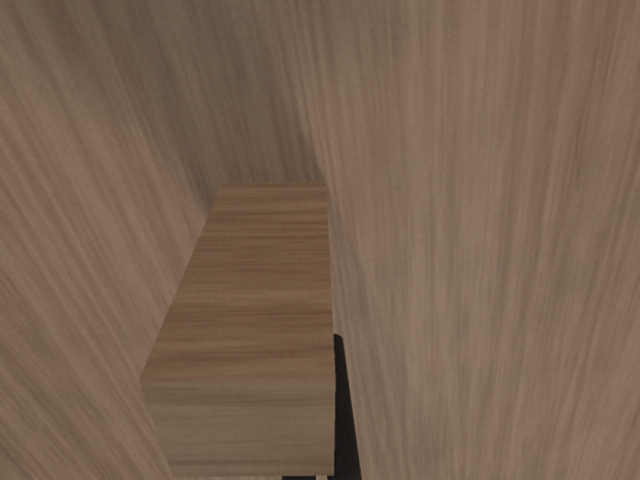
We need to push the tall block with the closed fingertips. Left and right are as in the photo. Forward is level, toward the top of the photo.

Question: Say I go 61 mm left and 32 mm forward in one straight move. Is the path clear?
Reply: No.
